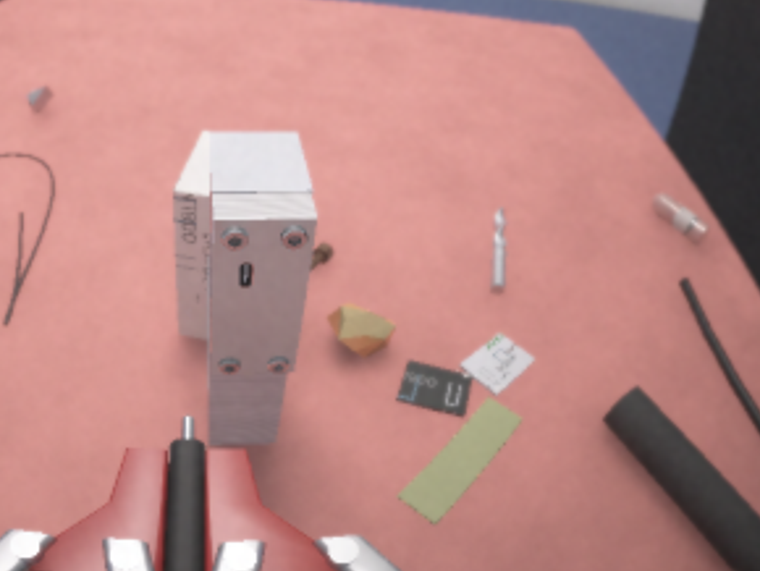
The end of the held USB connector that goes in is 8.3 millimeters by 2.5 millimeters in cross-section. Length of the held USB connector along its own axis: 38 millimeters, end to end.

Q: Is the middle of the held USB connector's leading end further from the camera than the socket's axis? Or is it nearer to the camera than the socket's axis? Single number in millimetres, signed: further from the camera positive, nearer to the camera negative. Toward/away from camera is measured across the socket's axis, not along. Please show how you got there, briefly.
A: Tip at (188, 425), socket at (246, 275)
Gap along the axis ≈ 50.9 mm
Pushed straight in, it lands at (192, 258)
Its miss has a component of 18.5 px nearer to the camera
Scale that way ≈ 2.75 px/mm
Offset = 18.5 / 2.75 = 6.7 mm
=> -6.7

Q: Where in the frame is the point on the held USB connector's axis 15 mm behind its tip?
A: (187, 491)

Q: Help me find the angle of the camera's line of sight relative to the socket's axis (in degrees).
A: 44 deg

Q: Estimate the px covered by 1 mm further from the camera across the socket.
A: 2.7

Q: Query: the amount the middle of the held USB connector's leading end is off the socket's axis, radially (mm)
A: 15.4 mm
